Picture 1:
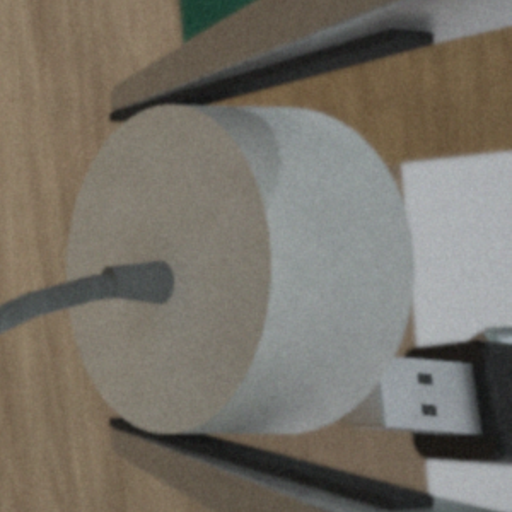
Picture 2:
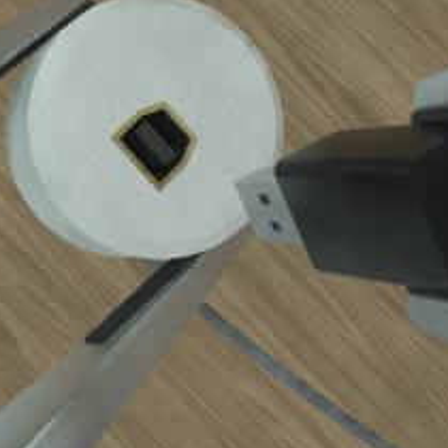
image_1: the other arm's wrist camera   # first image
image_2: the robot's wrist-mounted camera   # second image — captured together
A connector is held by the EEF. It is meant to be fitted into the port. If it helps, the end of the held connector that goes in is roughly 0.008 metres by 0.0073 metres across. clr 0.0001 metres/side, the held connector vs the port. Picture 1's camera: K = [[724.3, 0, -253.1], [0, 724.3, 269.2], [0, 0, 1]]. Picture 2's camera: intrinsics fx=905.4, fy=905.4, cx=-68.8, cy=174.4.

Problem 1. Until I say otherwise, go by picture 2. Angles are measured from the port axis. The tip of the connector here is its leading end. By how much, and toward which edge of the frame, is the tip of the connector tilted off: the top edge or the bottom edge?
4° toward the top edge
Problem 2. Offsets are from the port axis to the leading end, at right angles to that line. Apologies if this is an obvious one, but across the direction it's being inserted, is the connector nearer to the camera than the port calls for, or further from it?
further
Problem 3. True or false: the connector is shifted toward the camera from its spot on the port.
False
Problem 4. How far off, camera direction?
9.0 mm too far from the camera.
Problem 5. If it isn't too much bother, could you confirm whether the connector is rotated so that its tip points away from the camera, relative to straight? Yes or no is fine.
No
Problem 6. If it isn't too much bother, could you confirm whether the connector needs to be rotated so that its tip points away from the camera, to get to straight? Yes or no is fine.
Yes
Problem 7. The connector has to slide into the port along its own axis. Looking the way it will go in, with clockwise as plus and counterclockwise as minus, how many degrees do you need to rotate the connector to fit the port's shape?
-18°
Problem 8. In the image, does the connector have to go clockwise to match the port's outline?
No.
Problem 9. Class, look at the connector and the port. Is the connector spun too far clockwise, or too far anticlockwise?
clockwise
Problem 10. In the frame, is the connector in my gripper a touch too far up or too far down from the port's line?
down
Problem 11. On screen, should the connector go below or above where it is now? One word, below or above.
above
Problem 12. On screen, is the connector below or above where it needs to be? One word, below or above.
below
